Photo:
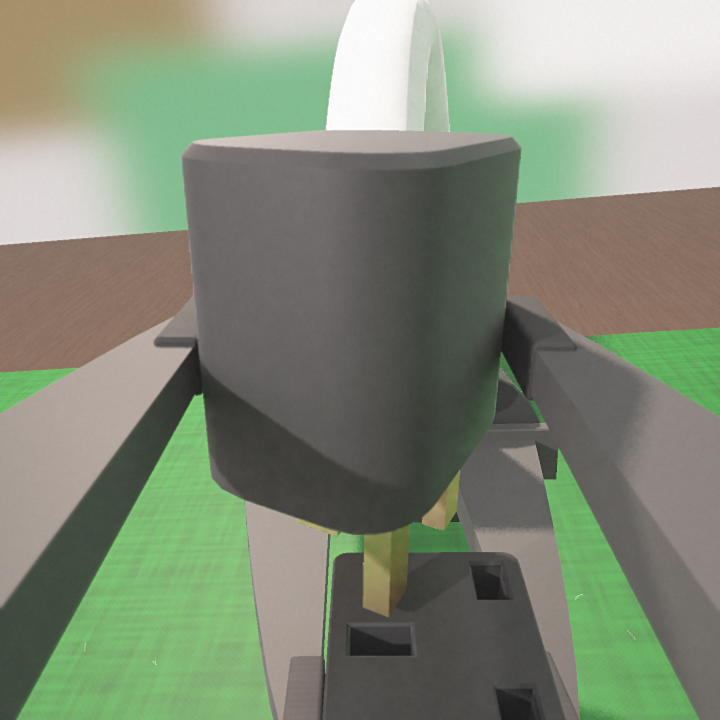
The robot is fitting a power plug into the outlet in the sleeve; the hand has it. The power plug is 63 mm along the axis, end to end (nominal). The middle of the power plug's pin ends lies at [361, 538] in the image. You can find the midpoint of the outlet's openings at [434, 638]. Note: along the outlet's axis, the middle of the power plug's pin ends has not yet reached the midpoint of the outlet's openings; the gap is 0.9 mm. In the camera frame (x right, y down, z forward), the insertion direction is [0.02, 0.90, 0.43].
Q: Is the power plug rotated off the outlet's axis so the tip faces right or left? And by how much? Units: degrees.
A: 1 degree left
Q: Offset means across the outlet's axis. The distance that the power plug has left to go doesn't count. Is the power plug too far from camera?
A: Yes
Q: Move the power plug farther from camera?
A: No
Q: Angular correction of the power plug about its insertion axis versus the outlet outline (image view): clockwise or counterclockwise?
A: counterclockwise
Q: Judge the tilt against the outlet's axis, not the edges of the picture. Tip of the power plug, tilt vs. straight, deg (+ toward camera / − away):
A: 3°
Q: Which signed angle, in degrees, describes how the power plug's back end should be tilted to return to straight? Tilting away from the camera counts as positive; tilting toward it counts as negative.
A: -3°
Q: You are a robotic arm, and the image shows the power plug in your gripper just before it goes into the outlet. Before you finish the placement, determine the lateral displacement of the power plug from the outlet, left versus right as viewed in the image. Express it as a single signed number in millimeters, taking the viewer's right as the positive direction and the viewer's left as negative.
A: -11.2 mm
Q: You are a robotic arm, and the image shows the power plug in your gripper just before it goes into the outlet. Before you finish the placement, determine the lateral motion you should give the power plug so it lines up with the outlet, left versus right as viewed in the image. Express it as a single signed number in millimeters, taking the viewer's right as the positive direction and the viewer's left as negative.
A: +11.2 mm
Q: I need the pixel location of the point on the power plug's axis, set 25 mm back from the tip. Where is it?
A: [363, 403]
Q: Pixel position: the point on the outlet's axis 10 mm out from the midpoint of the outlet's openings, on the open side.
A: [437, 584]
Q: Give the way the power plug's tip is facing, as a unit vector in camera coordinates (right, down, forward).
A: [-0.01, 0.92, 0.38]
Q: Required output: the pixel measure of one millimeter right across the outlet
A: 7.2
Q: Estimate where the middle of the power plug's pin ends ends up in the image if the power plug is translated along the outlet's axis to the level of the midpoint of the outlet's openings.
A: [361, 542]
